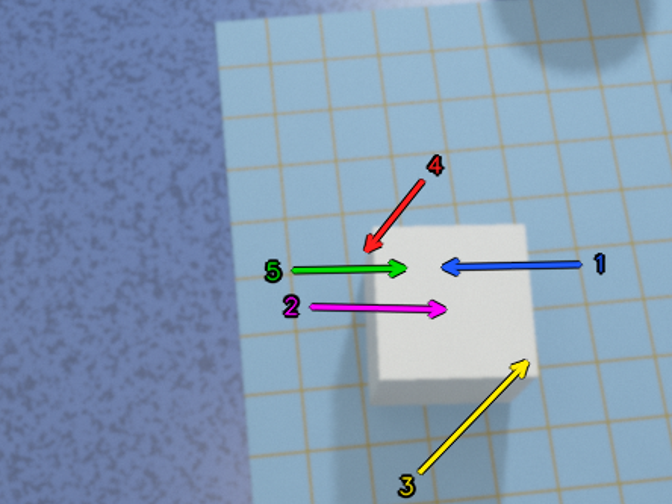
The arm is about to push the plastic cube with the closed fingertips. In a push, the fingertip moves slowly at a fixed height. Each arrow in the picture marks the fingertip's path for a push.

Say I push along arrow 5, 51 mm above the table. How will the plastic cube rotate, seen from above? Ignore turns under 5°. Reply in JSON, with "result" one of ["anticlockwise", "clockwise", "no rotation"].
{"result": "clockwise"}
